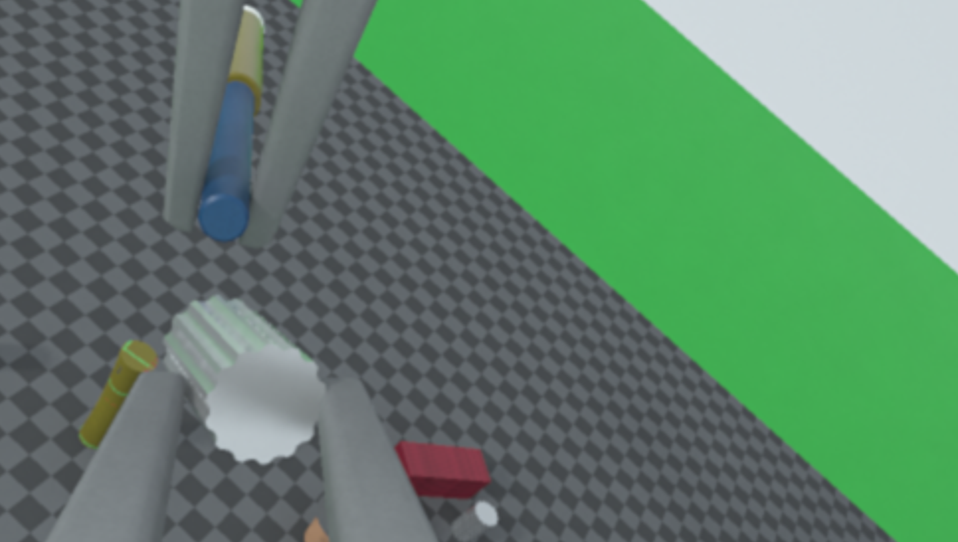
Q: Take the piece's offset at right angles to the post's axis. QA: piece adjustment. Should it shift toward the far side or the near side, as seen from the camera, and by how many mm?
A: Near side, 4.8 mm

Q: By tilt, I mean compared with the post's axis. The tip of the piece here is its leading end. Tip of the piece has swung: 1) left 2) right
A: 1

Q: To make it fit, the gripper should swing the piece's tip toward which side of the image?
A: Right

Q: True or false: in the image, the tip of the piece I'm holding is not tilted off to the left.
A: False

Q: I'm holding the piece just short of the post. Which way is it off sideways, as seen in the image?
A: Right.

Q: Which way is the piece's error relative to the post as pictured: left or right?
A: Right

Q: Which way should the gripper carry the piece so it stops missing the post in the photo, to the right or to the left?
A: It should carry it to the left.

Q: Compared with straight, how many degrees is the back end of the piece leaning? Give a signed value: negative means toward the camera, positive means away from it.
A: -14°

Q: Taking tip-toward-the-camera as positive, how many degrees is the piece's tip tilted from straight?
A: -14 degrees

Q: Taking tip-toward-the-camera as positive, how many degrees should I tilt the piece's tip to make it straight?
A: 14 degrees
